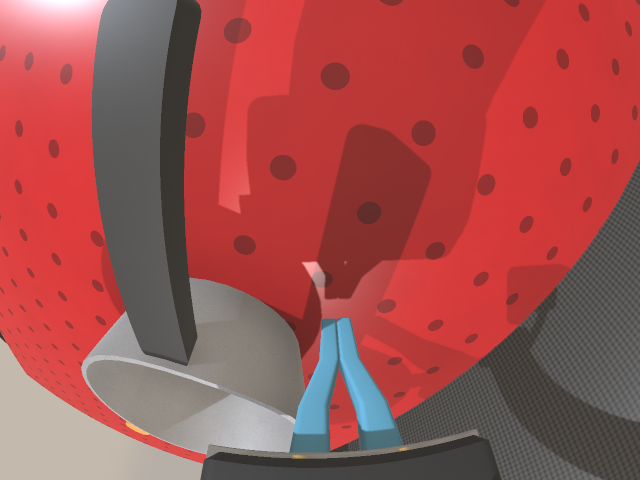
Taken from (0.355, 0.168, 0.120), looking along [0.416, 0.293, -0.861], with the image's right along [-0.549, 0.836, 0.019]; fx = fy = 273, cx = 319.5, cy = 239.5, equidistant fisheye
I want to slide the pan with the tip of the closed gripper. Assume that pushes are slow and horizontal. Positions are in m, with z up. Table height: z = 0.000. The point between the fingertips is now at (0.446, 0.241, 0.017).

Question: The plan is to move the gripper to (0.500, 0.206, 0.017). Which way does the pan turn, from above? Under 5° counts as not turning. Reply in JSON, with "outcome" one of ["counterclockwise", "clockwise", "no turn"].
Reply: {"outcome": "no turn"}

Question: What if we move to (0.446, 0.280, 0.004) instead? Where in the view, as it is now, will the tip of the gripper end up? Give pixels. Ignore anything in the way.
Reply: (383, 329)

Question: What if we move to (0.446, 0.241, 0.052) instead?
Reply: (340, 378)
